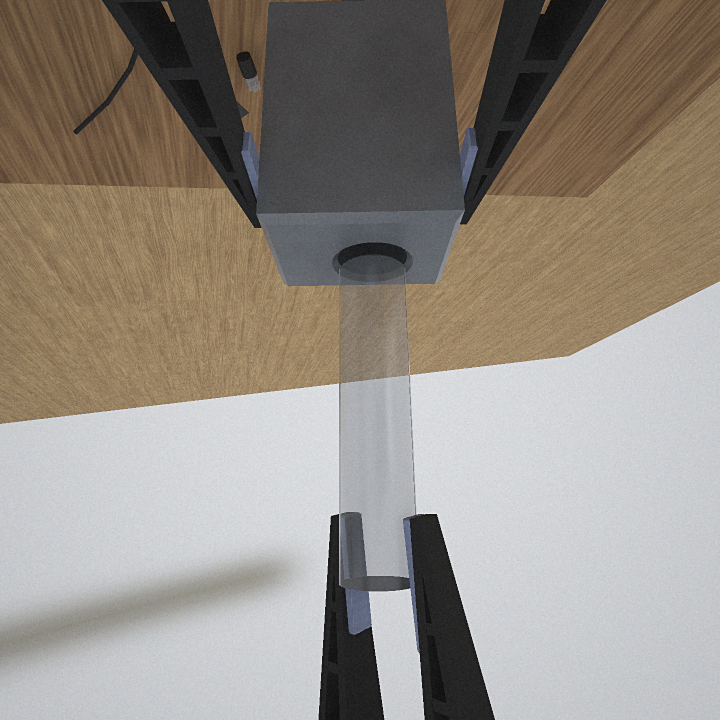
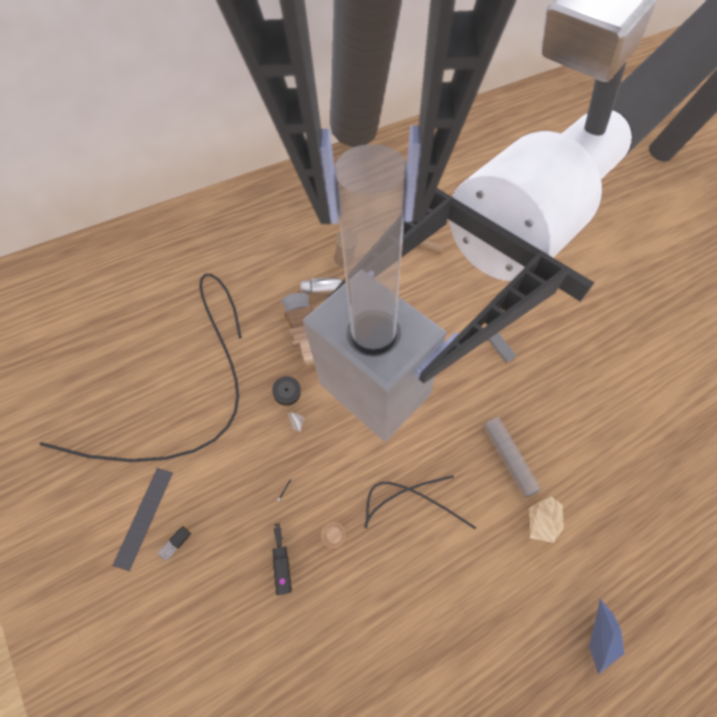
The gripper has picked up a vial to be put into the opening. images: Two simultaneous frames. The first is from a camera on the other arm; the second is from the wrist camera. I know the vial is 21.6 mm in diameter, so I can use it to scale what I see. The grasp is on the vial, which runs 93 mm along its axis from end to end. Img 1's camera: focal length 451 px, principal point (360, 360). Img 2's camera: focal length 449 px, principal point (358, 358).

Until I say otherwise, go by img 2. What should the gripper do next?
It's lined up and straight, so push it straight in.
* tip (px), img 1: (371, 269)
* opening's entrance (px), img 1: (372, 263)
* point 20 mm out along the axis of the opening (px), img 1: (373, 321)
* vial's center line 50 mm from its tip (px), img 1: (375, 422)
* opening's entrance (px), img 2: (373, 332)
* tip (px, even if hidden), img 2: (373, 330)
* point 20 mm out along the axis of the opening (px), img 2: (373, 309)
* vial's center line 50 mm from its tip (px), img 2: (372, 262)
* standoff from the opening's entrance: 2.1 mm
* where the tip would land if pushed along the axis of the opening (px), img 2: (373, 332)
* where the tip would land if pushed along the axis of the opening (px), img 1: (371, 263)
